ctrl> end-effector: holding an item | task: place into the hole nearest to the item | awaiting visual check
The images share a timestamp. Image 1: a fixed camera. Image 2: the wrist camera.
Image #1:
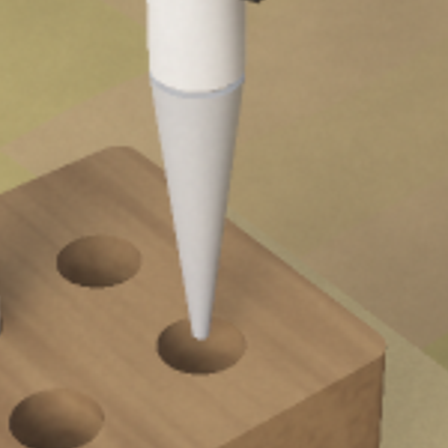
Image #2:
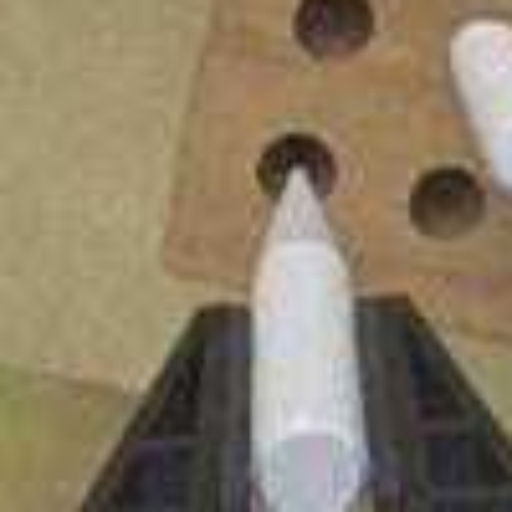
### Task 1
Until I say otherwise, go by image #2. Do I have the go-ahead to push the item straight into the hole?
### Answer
Yes. It's lined up and straight, so slide it straight in.
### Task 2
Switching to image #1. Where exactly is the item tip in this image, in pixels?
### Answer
(201, 333)
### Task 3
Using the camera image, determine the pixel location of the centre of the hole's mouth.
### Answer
(201, 344)
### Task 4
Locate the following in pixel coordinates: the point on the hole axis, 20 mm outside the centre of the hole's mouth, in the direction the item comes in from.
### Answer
(199, 209)
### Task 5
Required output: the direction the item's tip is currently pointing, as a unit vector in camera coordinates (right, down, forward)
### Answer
[-0.06, 0.79, 0.61]
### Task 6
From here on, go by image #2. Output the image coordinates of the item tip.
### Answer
(297, 176)
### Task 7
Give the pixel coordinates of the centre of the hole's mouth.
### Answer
(297, 171)
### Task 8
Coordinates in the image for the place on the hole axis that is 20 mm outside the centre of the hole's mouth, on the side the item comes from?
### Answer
(299, 224)
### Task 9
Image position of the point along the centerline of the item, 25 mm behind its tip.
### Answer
(300, 244)
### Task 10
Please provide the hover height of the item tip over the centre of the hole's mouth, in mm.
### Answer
1.7
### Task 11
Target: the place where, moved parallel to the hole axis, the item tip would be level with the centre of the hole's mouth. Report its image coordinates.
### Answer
(297, 172)
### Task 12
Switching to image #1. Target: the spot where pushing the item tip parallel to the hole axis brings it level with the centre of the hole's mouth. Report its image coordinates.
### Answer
(201, 344)
